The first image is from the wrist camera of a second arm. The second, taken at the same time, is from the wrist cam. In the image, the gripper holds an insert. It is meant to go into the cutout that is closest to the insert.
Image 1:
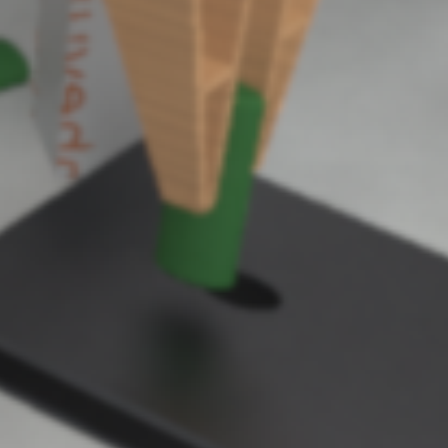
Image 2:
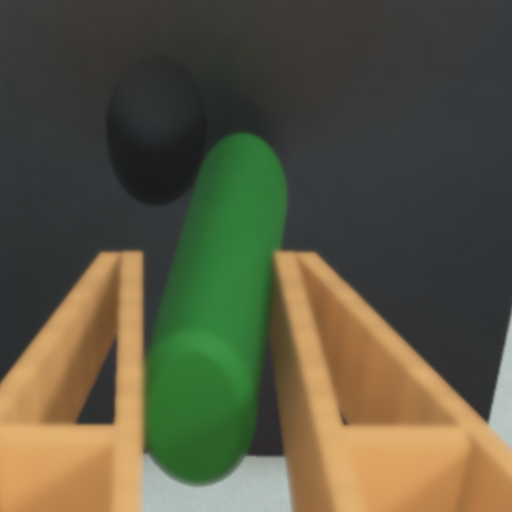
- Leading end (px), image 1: x=192, y=275
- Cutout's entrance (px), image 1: x=238, y=289
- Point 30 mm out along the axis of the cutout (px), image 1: x=264, y=123
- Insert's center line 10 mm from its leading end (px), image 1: x=202, y=217
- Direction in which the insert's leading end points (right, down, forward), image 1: [-0.11, 0.85, 0.52]
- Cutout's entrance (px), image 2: x=156, y=133
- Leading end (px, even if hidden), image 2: x=241, y=197
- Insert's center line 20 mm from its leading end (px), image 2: x=214, y=324
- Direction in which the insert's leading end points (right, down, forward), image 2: [0.19, -0.54, 0.82]
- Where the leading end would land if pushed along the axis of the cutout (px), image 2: x=239, y=175
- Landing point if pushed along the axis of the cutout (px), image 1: x=189, y=300
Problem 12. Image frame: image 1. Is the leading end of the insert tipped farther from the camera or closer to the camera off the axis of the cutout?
Closer
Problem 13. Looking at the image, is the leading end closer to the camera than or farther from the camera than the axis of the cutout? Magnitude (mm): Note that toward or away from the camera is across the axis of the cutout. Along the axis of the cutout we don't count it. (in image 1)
5.0 mm closer
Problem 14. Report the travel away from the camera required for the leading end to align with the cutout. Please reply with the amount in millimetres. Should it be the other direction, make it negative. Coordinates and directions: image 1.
+5.0
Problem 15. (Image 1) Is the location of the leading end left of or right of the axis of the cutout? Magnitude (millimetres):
7.5 mm left
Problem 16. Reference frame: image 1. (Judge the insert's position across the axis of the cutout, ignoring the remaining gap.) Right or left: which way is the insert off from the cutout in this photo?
It's off to the left.
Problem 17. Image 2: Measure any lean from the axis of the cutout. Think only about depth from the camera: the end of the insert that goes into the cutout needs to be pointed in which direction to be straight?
Away from the camera
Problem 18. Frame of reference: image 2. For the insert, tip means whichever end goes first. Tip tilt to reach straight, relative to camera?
2° away from the camera.
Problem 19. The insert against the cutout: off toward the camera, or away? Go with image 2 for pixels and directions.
away
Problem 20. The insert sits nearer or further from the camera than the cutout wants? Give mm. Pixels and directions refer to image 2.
Further, 4.7 mm.
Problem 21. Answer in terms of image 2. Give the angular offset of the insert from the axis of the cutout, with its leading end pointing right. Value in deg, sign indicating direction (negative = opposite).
+9
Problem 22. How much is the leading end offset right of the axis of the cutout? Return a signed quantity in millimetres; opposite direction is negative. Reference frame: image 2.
+7.7
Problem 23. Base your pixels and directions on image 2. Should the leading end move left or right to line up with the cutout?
Left
